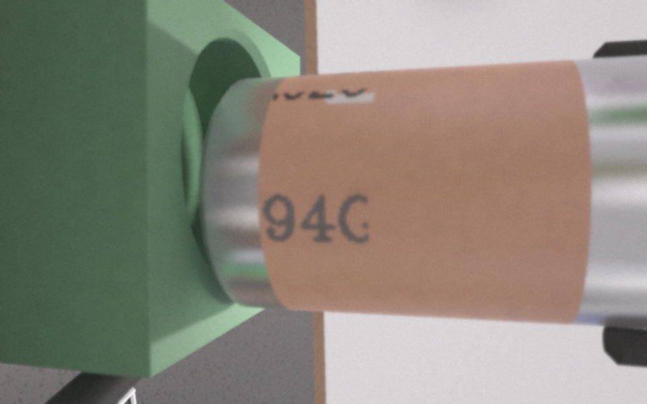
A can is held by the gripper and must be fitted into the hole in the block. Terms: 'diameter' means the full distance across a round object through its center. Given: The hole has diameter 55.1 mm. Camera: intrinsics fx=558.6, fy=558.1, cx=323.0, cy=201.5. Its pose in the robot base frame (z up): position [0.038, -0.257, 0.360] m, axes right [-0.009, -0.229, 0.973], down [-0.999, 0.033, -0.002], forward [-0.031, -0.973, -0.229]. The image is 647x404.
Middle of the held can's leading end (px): (247, 193)
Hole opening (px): (243, 158)
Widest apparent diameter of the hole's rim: 239 px
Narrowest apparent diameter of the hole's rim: 96 px
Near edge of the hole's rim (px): (185, 154)
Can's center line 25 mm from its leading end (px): (354, 193)
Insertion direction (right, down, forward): [-0.97, -0.01, 0.26]
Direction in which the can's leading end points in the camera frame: [-0.97, 0.00, 0.26]
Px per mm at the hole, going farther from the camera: 1.7
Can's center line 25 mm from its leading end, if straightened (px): (354, 194)
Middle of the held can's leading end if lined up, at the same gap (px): (252, 158)

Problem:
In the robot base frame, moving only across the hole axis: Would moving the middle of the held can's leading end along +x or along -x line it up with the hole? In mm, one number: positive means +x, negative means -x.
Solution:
8.0

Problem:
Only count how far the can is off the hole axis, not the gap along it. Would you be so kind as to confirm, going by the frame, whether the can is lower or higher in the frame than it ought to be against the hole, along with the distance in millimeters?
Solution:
Lower, 8.0 mm

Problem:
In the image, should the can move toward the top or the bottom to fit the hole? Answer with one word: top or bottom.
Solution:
top

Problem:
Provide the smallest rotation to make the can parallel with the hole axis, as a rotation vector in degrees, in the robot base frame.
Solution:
[0, 0, 0]

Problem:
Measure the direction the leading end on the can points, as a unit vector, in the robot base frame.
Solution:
[0.00, -0.03, -1.00]

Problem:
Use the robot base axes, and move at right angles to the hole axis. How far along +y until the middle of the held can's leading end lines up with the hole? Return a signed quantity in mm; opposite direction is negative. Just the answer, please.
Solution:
-2.9

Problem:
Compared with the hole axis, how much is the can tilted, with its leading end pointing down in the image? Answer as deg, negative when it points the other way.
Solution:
0

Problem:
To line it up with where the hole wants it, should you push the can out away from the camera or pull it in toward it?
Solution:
Push out

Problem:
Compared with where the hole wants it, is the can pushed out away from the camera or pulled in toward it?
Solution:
Pulled in
